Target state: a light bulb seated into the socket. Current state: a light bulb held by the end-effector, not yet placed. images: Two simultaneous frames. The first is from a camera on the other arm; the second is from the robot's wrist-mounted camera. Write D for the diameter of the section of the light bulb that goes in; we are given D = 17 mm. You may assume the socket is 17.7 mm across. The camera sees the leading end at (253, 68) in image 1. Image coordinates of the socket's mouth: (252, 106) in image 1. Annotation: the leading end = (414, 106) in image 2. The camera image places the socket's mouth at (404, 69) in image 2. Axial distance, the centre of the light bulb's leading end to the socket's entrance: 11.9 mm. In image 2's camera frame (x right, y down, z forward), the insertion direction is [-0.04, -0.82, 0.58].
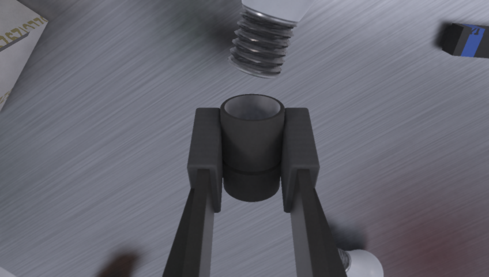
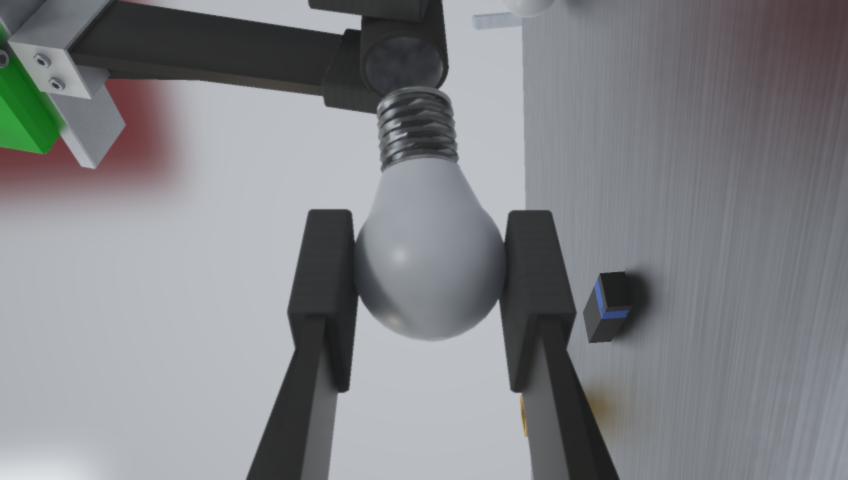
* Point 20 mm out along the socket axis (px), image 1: (253, 43)
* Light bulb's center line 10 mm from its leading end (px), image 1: (263, 35)
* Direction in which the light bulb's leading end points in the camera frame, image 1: [-0.28, 0.85, 0.45]
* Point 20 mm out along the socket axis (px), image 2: (406, 131)
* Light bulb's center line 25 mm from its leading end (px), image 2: (424, 211)
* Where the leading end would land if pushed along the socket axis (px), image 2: (412, 70)
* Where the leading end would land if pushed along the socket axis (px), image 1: (253, 103)
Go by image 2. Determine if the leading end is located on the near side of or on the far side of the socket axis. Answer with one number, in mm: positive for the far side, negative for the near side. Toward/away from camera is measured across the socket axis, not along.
0
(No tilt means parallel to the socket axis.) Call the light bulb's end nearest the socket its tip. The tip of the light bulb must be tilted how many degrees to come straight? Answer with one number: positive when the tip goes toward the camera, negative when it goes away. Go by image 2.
-16°
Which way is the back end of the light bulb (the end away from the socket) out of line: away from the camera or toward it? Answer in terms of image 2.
Away from the camera
